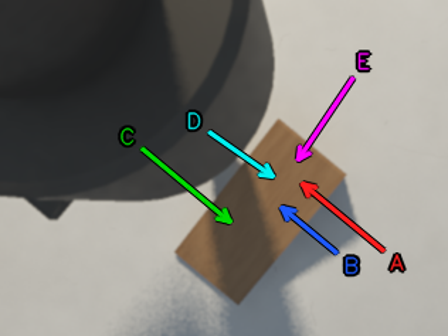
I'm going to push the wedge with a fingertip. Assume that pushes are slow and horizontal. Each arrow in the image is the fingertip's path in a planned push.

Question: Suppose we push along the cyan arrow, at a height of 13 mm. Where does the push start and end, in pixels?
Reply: From [210, 132] to [272, 176]

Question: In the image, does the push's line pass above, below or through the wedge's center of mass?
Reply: Above it

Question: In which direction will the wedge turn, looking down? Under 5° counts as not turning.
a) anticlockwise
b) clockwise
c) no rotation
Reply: b
